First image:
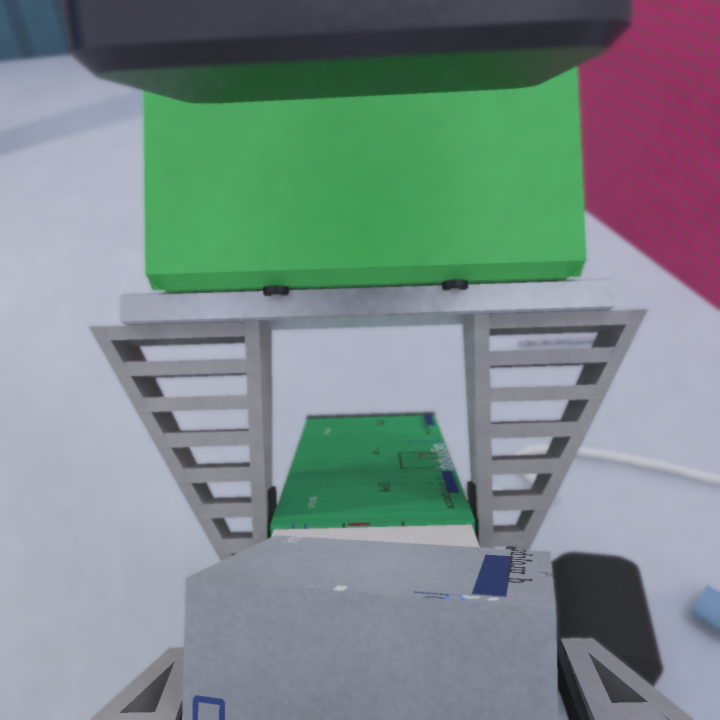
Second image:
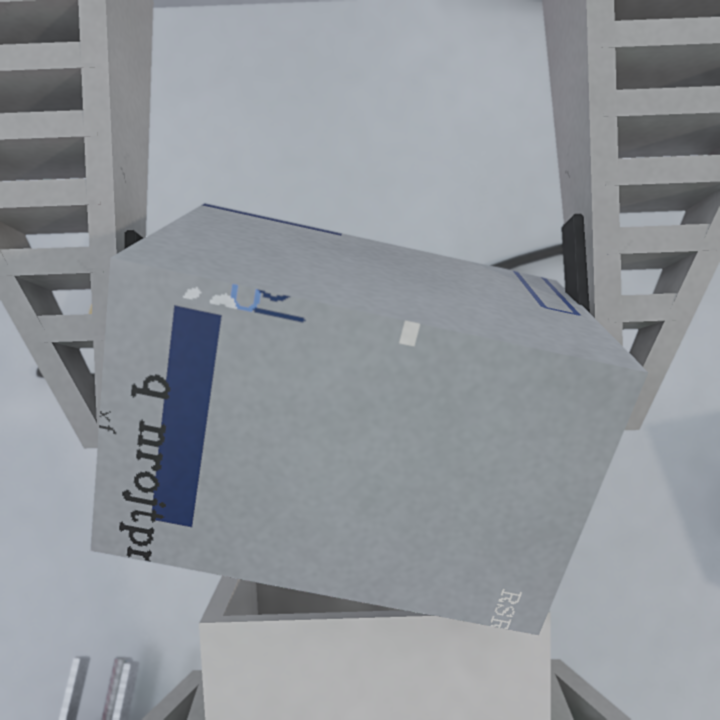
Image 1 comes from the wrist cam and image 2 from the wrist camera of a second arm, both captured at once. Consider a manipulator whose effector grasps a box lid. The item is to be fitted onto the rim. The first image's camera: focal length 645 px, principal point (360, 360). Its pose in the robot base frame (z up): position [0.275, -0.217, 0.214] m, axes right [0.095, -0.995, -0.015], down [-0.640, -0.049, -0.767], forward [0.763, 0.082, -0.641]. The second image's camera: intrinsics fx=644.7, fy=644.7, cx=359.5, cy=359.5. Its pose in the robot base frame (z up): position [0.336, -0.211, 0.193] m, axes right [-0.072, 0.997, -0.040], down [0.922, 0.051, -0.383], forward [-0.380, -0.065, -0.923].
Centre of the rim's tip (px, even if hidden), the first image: (375, 629)
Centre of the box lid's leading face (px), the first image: (405, 637)
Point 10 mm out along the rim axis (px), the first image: (375, 667)
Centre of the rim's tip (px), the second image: (372, 570)
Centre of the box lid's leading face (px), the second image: (329, 507)
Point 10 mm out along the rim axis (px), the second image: (369, 492)
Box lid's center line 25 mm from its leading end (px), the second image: (376, 305)
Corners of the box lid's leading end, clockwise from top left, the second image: (179, 414), (490, 476), (537, 637), (90, 553)
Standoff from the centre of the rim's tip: 10 mm
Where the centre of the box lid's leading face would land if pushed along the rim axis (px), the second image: (332, 590)
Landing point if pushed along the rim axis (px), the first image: (402, 601)
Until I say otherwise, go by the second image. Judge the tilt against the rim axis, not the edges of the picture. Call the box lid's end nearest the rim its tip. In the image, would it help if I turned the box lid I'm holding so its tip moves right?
Yes
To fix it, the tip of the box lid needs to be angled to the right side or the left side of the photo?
It needs to be angled to the right side.
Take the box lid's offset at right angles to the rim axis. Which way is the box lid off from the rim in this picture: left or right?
left
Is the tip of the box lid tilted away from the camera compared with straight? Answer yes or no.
yes
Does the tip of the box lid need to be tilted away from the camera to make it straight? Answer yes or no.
no
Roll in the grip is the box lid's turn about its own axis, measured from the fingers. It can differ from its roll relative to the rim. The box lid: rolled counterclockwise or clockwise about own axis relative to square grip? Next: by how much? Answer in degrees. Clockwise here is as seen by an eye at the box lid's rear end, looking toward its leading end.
Clockwise, 2°
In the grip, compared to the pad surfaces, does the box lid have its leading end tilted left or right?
Left
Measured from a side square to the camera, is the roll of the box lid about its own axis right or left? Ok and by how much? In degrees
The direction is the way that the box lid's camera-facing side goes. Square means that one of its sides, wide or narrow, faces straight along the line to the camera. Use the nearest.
Right, 4°
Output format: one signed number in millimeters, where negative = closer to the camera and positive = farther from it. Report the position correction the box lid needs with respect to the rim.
5
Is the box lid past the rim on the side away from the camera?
No
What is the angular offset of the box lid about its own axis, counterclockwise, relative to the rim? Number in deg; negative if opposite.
0
